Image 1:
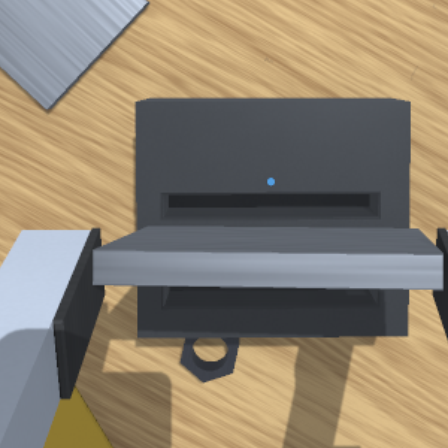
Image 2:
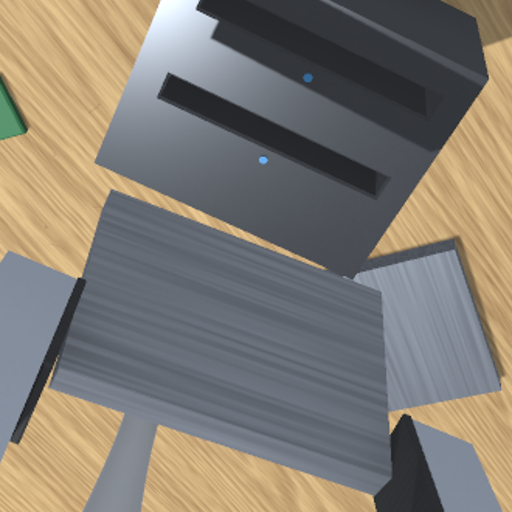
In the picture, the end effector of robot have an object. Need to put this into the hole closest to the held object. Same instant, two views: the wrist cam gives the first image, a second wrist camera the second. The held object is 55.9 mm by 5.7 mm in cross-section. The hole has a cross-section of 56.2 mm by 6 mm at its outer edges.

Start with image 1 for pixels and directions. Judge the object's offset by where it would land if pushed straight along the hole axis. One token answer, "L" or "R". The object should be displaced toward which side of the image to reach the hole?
L

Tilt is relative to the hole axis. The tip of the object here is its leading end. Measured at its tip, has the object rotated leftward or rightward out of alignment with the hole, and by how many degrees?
Rightward, 6°

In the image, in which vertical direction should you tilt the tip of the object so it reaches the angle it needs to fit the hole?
Up

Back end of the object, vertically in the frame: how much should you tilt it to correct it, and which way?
5°, down

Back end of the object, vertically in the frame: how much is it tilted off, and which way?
5°, up
